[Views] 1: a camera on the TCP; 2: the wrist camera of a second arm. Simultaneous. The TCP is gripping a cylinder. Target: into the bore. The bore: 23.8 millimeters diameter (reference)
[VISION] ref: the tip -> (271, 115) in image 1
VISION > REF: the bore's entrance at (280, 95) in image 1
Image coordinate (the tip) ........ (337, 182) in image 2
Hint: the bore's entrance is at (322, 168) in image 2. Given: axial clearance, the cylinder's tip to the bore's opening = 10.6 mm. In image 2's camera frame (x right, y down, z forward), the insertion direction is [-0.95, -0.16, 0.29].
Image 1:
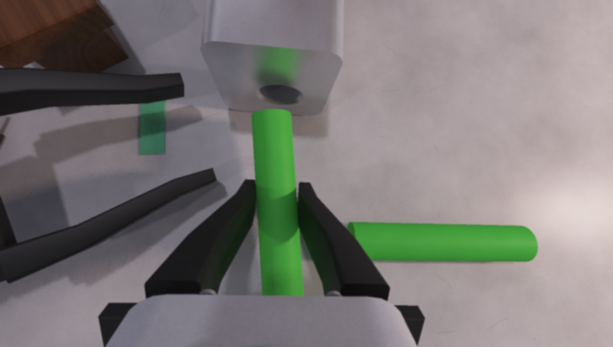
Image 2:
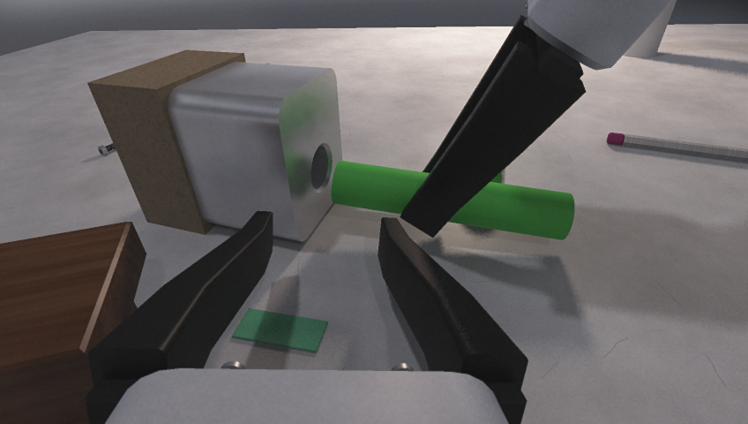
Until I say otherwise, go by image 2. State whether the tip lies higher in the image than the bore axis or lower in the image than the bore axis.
Lower

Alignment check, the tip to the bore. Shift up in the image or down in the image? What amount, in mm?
Up, 6 mm

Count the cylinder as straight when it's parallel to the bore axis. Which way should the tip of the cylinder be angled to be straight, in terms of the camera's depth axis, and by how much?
Away from the camera, 8°

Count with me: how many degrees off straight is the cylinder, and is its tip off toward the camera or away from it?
8 degrees, toward the camera.
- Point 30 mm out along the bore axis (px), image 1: (277, 145)
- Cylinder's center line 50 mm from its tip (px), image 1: (276, 199)
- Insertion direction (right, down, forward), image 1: [0.04, -0.99, 0.16]
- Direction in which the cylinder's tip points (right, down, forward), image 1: [-0.07, -0.99, 0.07]
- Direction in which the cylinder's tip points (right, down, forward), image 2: [-0.98, -0.15, 0.15]
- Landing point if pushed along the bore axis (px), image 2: (319, 179)
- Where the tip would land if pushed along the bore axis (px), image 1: (272, 98)

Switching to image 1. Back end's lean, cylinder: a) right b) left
a

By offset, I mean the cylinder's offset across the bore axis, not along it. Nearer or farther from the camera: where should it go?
nearer
